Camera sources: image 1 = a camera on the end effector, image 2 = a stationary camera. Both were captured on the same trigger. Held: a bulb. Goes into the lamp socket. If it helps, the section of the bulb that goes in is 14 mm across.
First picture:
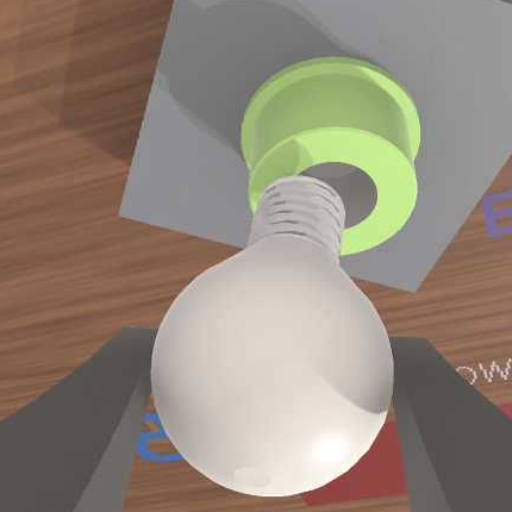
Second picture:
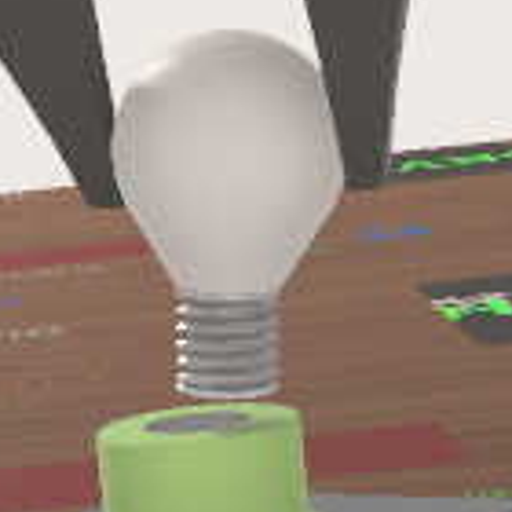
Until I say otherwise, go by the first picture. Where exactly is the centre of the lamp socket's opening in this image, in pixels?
(332, 197)
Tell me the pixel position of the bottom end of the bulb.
(301, 207)
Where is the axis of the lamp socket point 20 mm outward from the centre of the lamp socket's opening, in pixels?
(335, 288)
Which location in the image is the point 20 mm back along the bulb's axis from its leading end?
(284, 302)
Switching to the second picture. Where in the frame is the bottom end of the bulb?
(227, 389)
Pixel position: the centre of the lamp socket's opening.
(197, 422)
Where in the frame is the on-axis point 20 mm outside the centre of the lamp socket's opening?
(182, 273)
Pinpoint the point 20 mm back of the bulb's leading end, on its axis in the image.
(229, 239)
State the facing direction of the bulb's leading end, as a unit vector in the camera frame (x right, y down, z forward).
[-0.01, 0.98, 0.19]
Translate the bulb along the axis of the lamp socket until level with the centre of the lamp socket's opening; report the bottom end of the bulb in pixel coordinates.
(230, 423)
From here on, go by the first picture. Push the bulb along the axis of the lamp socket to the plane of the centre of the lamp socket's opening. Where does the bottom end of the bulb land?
(301, 189)
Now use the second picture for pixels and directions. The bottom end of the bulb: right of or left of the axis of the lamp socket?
Right
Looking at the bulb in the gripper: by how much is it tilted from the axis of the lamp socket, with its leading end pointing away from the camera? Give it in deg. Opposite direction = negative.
2
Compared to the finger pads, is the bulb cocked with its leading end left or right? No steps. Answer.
Left
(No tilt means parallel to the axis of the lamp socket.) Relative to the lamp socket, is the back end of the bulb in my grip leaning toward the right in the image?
Yes
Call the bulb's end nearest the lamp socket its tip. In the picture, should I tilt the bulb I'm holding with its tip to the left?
No
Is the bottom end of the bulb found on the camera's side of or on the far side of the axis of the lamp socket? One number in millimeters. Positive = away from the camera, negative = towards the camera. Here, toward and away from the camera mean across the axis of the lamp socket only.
-2.9
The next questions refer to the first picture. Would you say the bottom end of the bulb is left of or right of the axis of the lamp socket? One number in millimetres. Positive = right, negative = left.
-4.9
